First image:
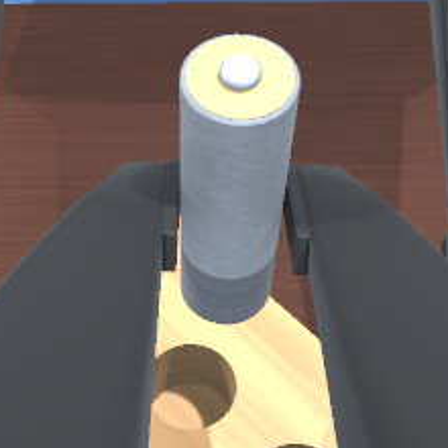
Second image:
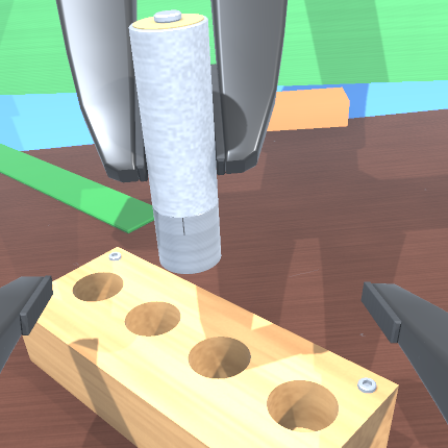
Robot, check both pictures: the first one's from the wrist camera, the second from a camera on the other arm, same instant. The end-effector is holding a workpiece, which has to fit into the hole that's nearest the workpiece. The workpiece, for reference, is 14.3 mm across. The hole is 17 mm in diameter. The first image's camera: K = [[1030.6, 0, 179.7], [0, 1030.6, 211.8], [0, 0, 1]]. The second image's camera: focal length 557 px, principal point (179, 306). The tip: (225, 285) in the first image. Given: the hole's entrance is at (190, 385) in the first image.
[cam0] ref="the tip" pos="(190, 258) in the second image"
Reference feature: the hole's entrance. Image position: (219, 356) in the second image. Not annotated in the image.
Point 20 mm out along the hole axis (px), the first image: (191, 336)
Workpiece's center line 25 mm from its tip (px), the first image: (231, 196)
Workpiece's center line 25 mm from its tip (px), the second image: (180, 154)
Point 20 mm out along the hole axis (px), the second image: (215, 297)
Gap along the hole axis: 33.4 mm
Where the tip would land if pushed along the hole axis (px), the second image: (200, 364)
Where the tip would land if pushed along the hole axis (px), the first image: (219, 374)
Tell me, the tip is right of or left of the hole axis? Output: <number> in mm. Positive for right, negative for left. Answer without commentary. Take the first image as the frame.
+5.1
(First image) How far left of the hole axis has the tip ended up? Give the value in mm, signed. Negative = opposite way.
-5.1
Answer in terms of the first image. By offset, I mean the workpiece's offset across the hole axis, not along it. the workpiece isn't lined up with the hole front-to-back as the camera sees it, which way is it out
back, away from the camera
